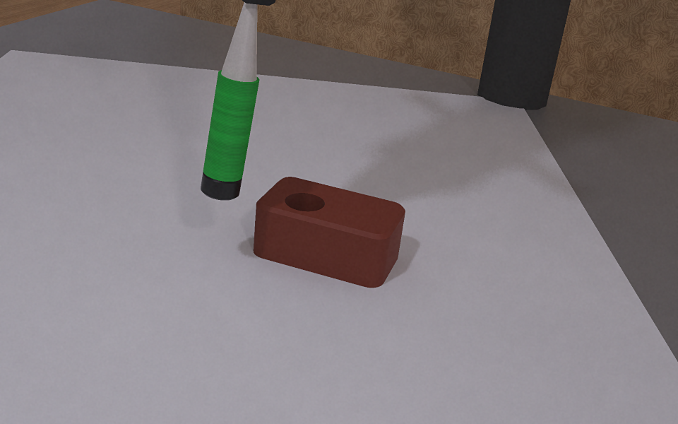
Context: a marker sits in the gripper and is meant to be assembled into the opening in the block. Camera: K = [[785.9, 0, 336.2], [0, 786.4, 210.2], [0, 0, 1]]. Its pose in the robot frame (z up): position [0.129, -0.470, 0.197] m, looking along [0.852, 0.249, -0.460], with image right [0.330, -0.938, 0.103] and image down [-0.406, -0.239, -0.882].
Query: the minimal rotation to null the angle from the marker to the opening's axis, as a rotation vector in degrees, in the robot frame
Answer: [-5, -5, 0]
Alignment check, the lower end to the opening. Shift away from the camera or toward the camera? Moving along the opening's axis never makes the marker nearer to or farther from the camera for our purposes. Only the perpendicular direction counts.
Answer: away
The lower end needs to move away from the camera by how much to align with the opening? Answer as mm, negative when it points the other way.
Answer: 21.0
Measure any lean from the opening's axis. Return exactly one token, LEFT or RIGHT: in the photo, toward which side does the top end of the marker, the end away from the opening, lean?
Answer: RIGHT
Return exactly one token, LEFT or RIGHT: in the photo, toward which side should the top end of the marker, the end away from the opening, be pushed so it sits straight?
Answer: LEFT
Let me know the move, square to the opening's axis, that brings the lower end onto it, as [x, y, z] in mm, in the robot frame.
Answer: [34.2, -27.9, 0.0]
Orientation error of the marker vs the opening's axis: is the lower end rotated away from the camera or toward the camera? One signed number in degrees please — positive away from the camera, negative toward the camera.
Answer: -3
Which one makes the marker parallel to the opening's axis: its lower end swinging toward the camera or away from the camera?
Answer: away
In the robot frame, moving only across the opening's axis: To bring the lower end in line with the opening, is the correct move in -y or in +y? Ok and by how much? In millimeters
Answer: 27.9 mm -y
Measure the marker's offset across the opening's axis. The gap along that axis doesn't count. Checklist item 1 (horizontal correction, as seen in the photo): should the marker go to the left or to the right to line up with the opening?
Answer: Right
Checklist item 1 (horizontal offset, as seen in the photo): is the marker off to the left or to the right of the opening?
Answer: Left
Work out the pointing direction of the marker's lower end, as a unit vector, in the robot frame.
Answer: [-0.09, 0.08, -0.99]
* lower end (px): [219, 192]
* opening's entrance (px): [304, 202]
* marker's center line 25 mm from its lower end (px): [228, 139]
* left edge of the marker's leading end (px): [202, 189]
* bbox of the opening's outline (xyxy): [284, 193, 324, 211]
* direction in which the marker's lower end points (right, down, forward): [-0.21, 0.89, 0.40]
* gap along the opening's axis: 12.4 mm
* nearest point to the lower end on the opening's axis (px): [307, 178]
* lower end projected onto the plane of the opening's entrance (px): [218, 217]
